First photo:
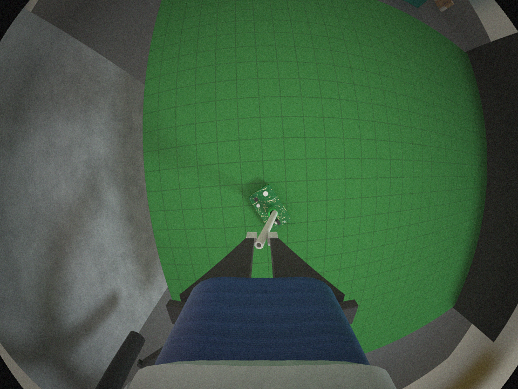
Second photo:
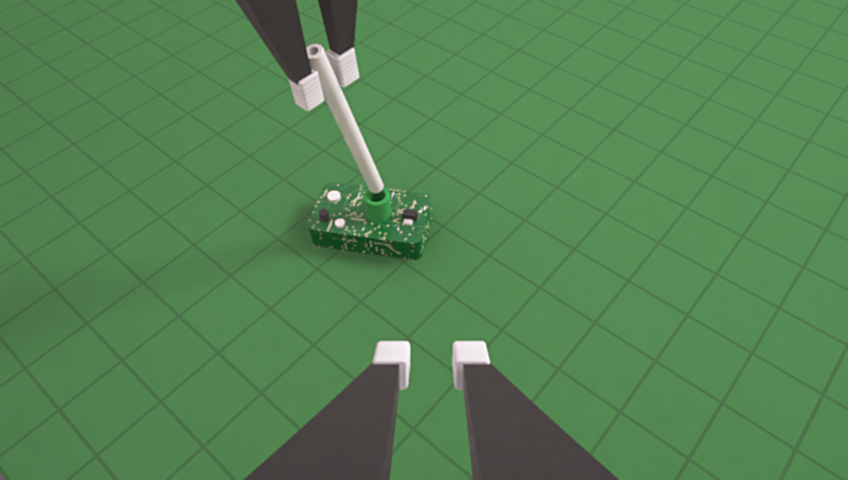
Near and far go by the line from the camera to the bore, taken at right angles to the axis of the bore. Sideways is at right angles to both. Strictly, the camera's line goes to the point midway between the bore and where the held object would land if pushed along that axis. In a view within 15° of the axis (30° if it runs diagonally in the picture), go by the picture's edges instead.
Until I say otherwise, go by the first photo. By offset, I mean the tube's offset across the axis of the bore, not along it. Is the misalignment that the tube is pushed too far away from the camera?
No

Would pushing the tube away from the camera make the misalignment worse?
No

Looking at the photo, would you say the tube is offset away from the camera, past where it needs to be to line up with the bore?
No

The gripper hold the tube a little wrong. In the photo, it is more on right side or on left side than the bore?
Right side

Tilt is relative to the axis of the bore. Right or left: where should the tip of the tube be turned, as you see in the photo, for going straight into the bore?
left

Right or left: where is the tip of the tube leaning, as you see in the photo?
right

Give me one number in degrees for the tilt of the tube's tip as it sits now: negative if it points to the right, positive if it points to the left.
-14°
